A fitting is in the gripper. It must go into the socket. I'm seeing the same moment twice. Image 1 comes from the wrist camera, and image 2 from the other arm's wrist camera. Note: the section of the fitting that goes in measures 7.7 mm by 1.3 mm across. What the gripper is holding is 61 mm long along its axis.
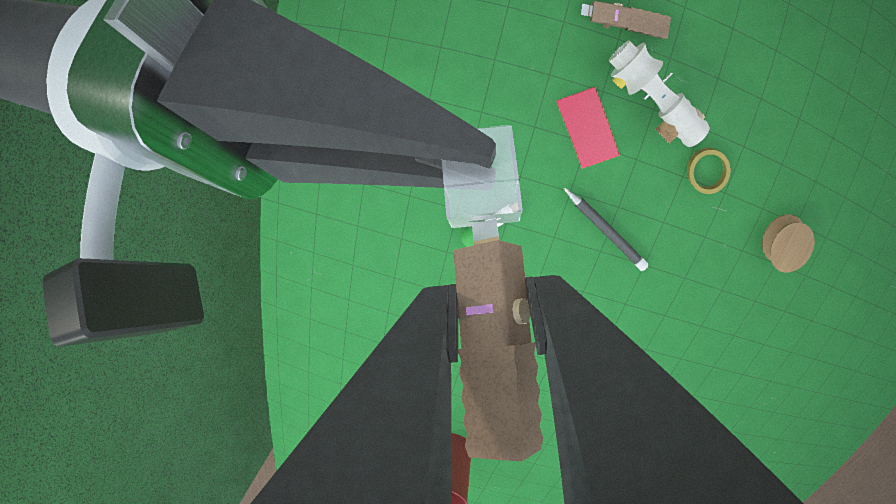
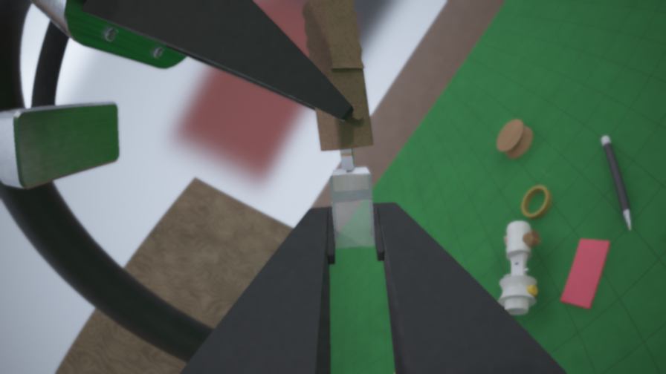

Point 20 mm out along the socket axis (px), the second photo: (345, 111)
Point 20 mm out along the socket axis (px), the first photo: (492, 296)
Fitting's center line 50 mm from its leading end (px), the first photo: (502, 413)
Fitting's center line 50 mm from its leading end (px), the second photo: (329, 25)
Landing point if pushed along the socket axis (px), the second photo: (349, 170)
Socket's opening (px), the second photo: (349, 170)

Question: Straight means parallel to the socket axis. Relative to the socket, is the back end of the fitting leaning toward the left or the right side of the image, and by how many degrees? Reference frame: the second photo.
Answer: Toward the left side, 2.8 degrees
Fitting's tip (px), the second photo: (349, 169)

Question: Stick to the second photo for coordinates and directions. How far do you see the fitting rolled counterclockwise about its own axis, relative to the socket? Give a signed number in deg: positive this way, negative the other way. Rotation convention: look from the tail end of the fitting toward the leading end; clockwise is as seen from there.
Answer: 30.6
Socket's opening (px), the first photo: (485, 220)
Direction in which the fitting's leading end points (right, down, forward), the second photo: [0.13, 0.98, 0.14]

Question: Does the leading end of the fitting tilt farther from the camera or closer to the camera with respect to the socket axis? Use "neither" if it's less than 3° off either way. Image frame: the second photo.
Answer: neither
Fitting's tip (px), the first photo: (485, 221)
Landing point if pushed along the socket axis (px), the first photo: (485, 220)
